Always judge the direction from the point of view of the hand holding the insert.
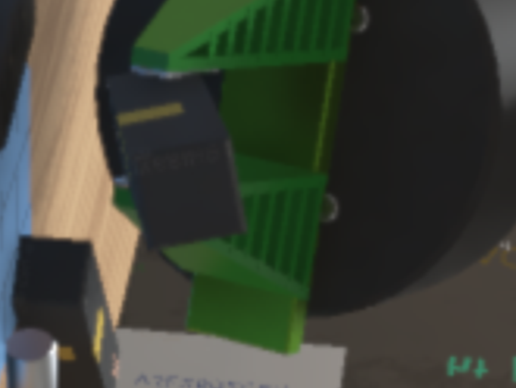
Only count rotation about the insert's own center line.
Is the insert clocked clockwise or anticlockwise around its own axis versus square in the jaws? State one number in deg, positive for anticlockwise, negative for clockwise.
-18.9

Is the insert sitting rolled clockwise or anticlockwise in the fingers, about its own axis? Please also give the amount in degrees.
clockwise, 18.9°
